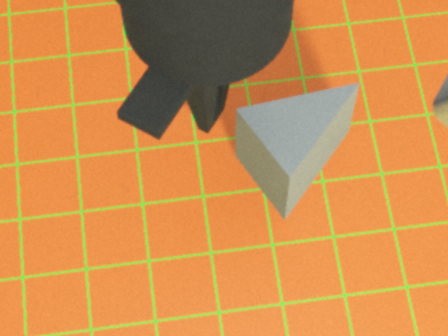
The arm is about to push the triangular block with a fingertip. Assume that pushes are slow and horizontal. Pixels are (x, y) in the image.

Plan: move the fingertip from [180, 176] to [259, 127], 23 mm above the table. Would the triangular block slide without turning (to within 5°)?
No

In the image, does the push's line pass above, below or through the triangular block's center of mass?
Above it

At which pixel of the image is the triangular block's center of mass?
[292, 146]

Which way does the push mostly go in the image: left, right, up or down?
right
